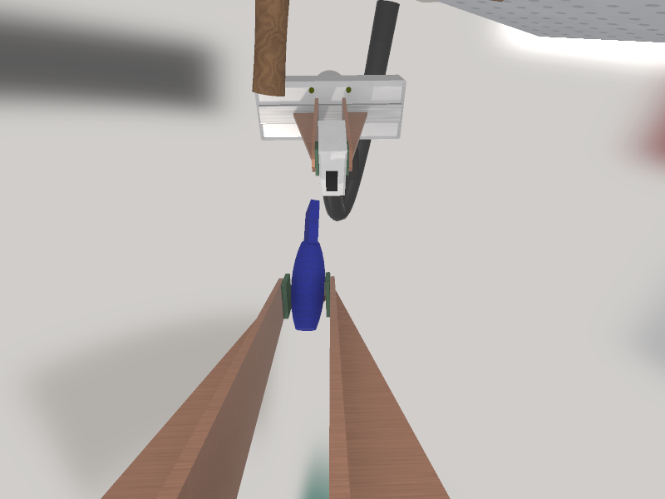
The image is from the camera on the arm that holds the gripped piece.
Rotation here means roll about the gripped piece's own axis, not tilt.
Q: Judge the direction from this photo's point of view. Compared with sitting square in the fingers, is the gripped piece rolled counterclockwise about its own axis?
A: No
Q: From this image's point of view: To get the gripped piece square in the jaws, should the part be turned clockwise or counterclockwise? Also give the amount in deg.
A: 15 degrees counterclockwise
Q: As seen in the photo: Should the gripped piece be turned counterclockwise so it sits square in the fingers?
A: Yes
